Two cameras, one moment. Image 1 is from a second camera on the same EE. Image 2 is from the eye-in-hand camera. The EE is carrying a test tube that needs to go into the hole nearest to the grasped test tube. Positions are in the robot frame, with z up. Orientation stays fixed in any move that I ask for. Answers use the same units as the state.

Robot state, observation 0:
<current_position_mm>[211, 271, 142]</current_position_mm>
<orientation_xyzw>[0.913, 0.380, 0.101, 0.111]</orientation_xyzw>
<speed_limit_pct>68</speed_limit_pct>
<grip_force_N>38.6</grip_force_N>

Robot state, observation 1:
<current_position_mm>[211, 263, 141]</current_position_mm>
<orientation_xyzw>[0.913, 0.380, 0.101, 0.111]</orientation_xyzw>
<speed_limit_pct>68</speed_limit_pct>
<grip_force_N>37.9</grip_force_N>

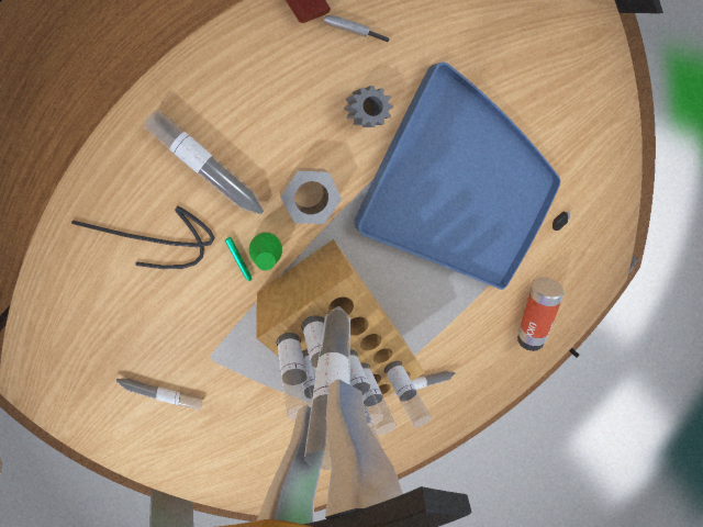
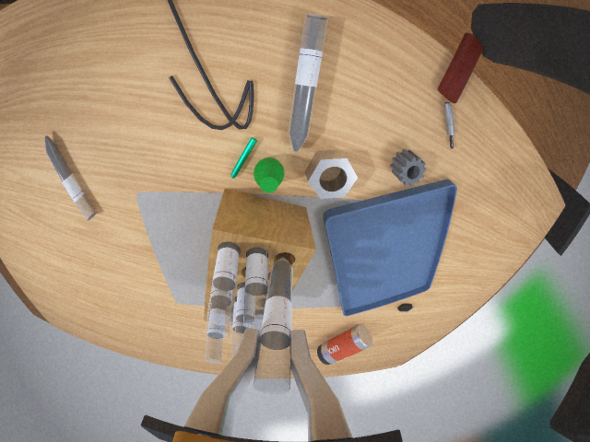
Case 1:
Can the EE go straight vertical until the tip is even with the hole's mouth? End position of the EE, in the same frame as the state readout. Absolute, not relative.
[211, 263, 140]
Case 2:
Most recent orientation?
[0.913, 0.380, 0.101, 0.111]
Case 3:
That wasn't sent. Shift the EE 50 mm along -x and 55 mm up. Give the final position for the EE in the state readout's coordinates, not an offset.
[161, 263, 196]
